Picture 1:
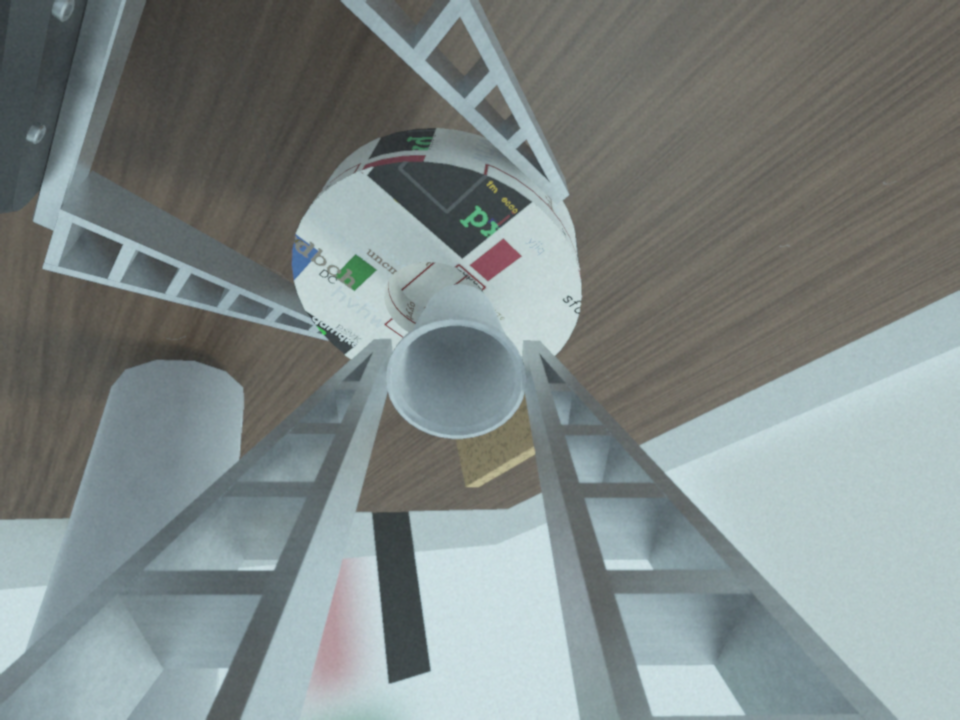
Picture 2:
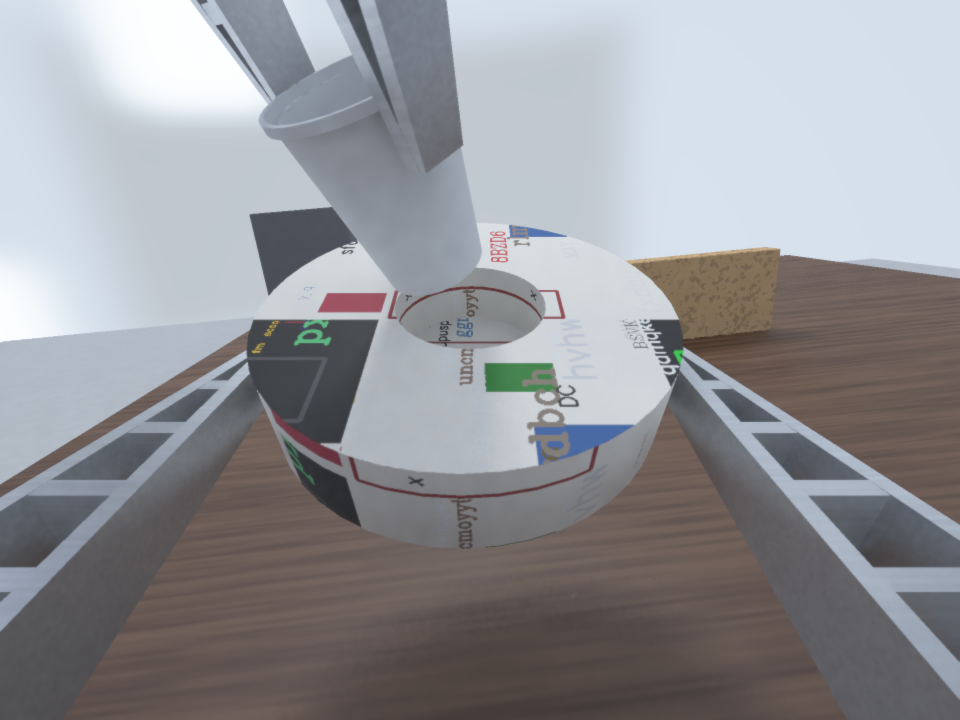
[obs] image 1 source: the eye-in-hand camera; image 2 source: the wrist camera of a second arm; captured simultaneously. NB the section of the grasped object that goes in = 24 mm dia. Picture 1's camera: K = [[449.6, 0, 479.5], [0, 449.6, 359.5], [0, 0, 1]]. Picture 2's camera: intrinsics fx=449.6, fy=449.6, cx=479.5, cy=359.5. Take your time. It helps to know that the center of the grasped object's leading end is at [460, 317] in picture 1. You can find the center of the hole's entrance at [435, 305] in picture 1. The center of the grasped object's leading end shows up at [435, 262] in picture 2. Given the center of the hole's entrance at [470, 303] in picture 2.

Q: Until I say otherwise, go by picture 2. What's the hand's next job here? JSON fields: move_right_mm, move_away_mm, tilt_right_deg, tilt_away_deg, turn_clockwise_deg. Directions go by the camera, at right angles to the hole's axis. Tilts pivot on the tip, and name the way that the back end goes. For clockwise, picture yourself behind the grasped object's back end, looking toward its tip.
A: {"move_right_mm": 8.3, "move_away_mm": -5.9, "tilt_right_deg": 17, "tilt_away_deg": 8, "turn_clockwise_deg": 0}
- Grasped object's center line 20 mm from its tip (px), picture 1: [458, 344]
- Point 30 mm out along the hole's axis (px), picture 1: [421, 367]
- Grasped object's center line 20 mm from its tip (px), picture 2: [402, 189]
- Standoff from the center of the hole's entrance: 8.4 mm
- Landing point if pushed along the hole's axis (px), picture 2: [437, 291]
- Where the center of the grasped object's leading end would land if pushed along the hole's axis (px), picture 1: [462, 301]
